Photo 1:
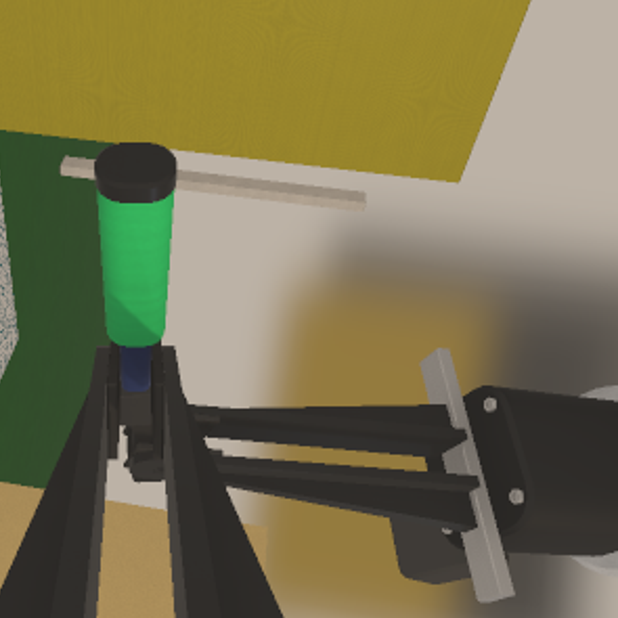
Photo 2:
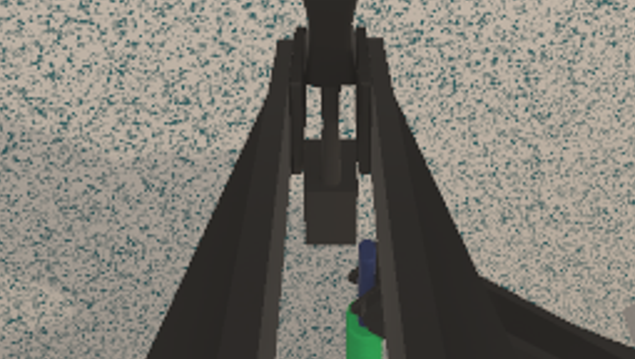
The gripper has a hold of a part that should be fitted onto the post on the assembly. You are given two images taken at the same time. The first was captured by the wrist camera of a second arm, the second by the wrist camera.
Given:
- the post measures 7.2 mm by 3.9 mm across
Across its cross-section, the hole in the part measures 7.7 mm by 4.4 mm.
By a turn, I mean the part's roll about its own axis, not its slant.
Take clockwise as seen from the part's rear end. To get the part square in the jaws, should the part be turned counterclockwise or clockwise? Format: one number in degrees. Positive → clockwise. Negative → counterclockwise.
0

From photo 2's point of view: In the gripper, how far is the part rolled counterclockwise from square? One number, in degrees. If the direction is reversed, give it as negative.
0
